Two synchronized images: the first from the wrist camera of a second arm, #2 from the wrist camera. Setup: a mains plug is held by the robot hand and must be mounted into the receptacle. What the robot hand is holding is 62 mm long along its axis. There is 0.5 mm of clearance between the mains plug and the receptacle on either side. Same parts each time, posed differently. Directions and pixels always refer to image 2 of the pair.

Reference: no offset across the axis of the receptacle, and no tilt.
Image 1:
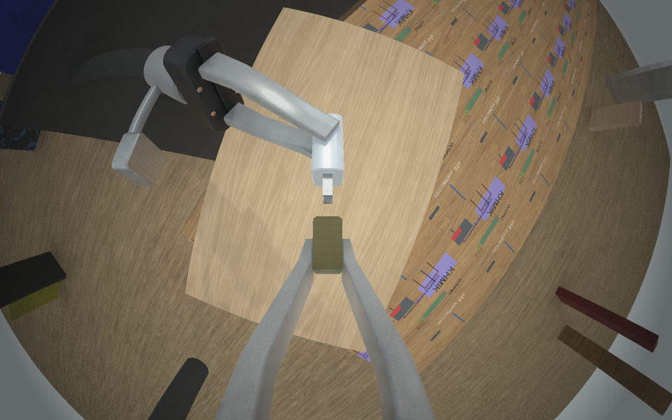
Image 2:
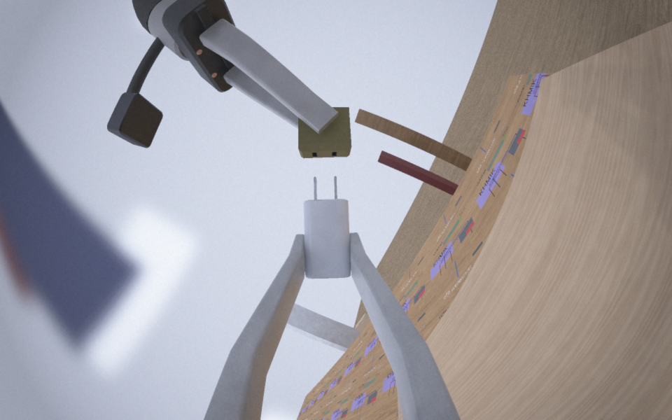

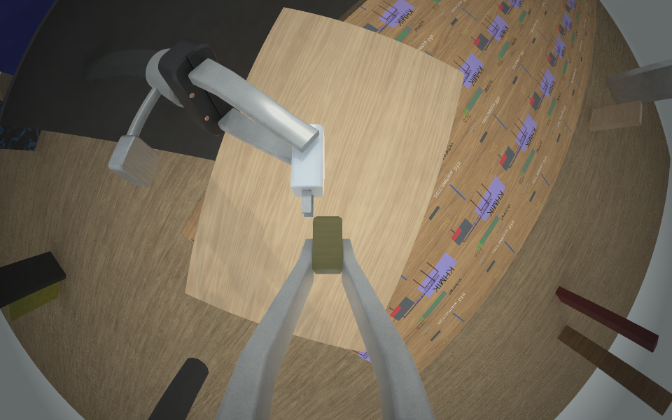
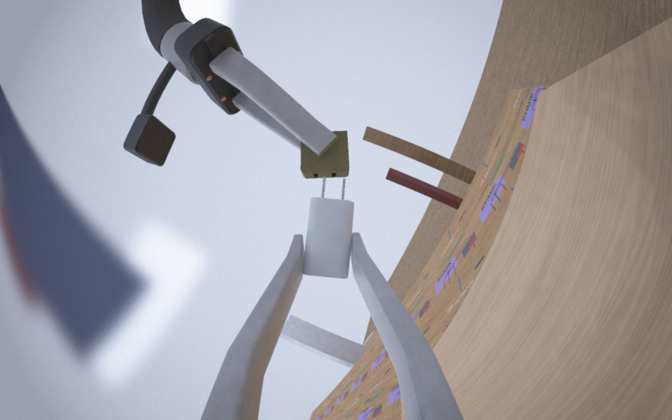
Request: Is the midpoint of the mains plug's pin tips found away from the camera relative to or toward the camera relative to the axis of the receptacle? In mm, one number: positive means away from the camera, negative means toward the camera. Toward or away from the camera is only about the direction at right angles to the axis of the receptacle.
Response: -13.7
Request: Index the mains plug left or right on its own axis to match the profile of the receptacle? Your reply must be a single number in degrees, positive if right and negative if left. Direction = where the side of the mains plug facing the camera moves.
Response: -2
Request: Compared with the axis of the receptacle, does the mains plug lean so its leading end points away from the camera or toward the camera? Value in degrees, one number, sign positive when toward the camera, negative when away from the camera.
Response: 0
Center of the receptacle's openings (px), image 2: (325, 175)
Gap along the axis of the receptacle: 7.4 mm

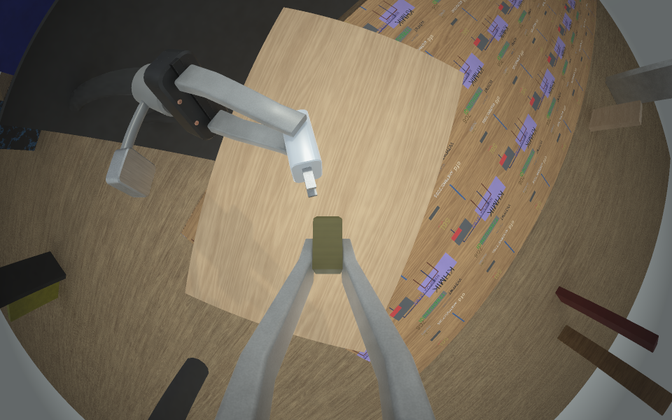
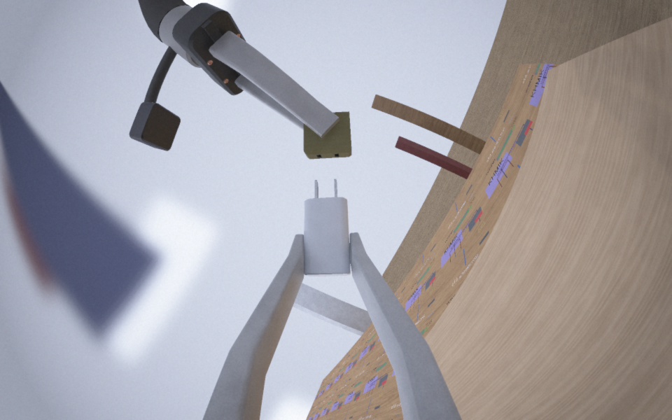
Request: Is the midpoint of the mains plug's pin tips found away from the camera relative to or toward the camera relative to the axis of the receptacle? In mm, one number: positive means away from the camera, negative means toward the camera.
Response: -9.9
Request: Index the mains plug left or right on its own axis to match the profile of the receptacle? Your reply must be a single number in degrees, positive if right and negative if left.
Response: 0
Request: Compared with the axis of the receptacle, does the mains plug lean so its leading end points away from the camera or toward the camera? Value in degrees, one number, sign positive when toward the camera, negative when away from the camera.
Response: -14
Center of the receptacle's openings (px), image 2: (328, 155)
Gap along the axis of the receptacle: 20.2 mm

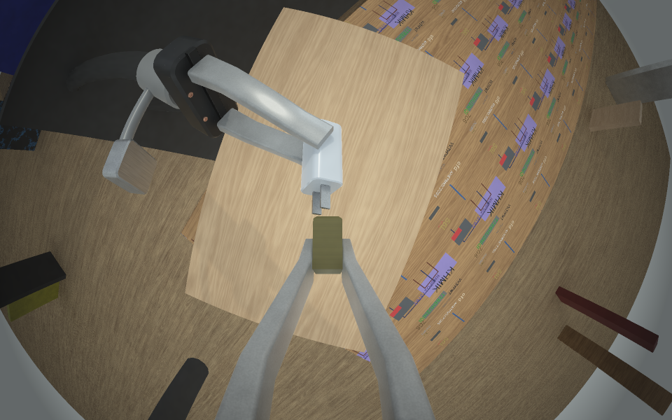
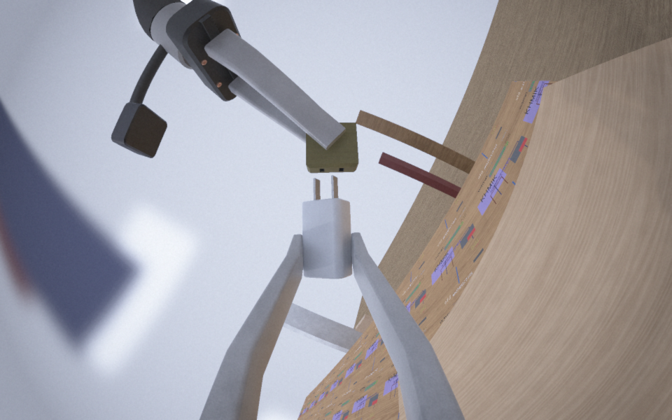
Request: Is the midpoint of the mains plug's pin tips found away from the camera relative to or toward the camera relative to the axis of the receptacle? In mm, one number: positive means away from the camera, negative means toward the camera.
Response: -4.3
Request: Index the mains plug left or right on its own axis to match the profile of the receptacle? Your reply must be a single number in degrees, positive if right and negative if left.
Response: 27
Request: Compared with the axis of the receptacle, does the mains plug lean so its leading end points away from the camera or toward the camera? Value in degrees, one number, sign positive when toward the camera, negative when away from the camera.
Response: 0
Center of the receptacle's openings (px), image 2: (331, 170)
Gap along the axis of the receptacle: 6.1 mm

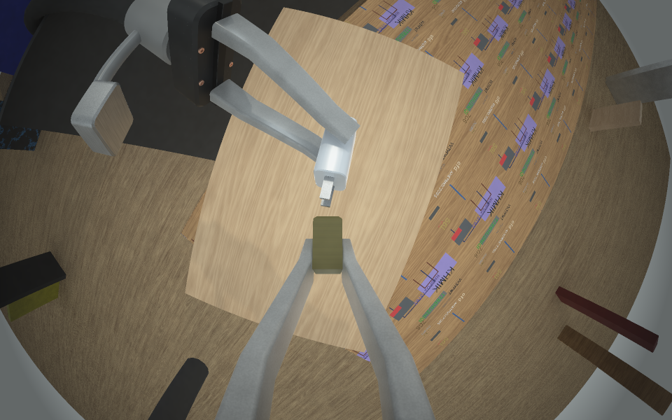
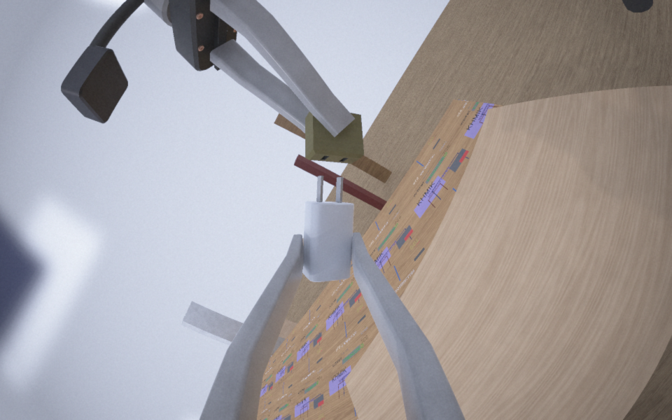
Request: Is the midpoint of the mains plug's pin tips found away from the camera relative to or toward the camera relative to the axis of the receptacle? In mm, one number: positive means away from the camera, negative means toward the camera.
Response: -3.1
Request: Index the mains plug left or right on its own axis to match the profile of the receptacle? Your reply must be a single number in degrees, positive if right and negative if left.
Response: -1
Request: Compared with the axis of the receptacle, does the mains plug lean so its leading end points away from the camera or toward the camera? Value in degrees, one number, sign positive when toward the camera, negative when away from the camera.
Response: 11
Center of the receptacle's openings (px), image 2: (334, 158)
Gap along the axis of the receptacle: 12.1 mm

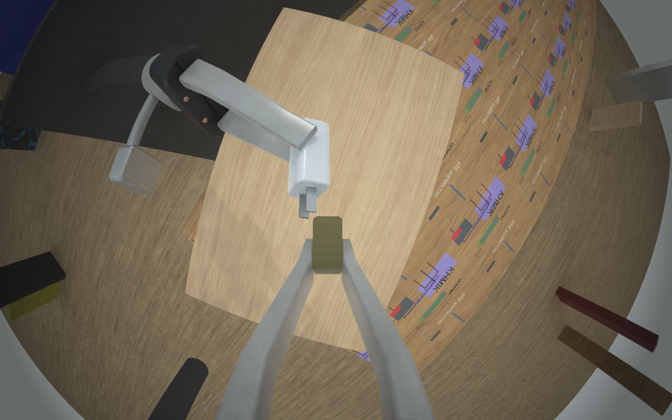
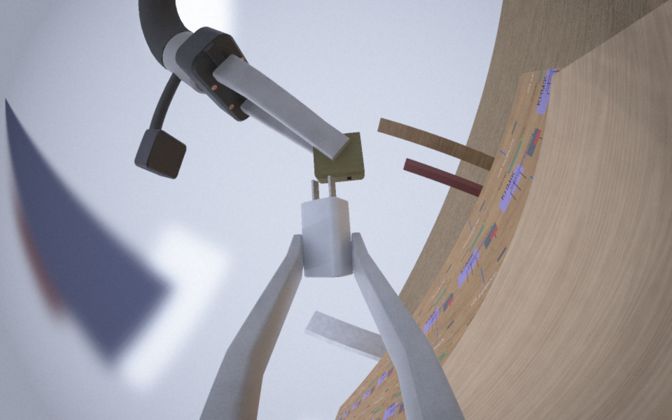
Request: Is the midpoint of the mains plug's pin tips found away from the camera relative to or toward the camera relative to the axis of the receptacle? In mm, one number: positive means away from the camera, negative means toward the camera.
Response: -10.9
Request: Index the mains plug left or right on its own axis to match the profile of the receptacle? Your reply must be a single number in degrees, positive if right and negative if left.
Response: 24
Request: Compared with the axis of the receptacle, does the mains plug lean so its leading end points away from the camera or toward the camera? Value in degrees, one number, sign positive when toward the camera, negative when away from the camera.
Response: -1
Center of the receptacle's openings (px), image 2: (340, 179)
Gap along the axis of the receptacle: 1.8 mm
